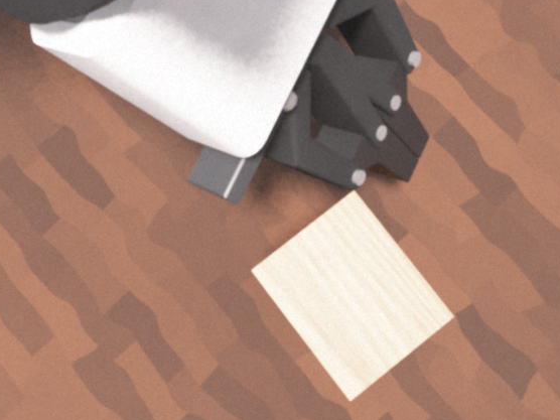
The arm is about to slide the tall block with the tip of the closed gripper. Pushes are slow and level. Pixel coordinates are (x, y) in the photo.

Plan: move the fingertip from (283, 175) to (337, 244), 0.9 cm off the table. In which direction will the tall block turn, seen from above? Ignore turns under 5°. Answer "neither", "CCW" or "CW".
CW
